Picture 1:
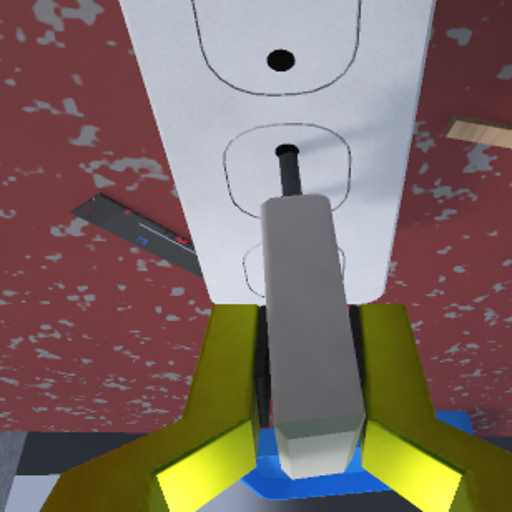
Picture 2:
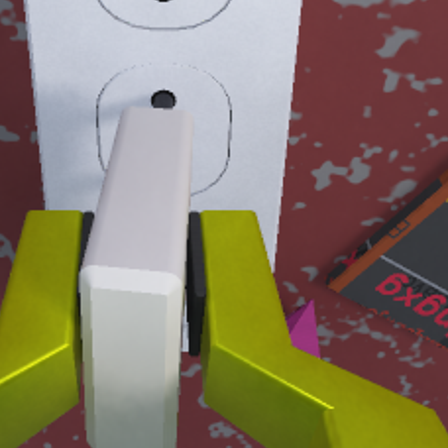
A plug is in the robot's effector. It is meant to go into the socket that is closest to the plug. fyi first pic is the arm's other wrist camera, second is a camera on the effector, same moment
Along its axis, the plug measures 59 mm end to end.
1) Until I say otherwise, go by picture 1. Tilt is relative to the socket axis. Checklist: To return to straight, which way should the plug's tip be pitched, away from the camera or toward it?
The tip should be pitched 3° away from the camera.

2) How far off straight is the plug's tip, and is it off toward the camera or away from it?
3°, toward the camera

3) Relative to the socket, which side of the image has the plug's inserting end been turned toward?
Left

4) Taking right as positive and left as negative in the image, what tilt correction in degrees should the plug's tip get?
4°
